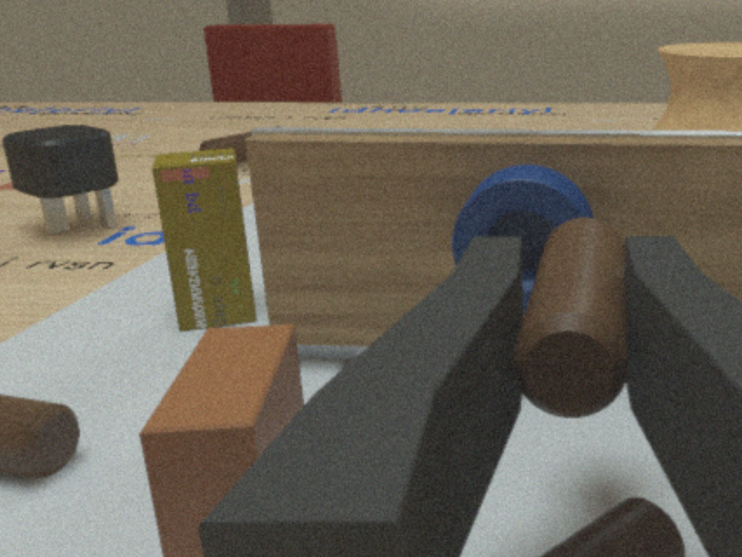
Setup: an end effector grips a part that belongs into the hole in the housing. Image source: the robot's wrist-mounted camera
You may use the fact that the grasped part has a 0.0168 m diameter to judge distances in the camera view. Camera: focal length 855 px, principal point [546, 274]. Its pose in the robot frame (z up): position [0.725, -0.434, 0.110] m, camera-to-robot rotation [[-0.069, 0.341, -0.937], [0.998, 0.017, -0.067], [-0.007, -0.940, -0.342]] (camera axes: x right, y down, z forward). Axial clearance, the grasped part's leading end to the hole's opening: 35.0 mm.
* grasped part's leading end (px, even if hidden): [585, 254]
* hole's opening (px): [521, 248]
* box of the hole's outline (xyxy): [485, 212, 559, 283]
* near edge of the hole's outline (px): [530, 213]
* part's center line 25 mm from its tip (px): [579, 296]
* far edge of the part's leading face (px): [577, 283]
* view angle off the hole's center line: 19.4°
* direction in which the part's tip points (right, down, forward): [0.08, -0.32, 0.94]
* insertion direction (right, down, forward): [0.08, -0.34, 0.94]
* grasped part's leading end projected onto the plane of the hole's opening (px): [591, 208]
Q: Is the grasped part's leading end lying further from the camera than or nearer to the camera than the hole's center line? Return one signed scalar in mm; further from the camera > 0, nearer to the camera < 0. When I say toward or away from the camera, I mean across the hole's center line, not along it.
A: -14.2
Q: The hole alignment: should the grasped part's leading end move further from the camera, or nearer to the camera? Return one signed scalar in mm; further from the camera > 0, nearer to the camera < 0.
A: +14.2
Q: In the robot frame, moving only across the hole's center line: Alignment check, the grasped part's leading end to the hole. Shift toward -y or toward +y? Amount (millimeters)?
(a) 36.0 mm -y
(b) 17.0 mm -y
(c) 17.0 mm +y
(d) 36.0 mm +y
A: b
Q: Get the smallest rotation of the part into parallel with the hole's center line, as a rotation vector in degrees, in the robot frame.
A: [0, 1, 0]
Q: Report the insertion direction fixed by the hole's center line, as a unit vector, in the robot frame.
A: [-1.00, 0.01, 0.00]
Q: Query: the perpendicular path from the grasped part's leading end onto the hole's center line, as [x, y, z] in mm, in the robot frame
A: [-0.3, -17.0, -10.5]
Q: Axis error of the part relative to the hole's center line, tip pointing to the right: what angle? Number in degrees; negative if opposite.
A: +0.3
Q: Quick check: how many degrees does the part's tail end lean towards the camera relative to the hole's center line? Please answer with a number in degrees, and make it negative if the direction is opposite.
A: +1.3
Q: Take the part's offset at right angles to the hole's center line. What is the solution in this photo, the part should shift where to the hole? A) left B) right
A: A
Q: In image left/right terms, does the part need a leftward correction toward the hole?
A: Yes
